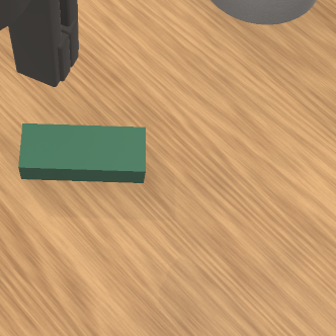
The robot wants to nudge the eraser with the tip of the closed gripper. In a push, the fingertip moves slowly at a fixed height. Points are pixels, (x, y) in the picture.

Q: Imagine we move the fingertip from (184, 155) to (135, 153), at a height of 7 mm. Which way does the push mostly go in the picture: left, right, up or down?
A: left

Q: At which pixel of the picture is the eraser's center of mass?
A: (83, 153)

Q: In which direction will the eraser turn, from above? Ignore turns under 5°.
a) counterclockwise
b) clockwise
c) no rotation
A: c
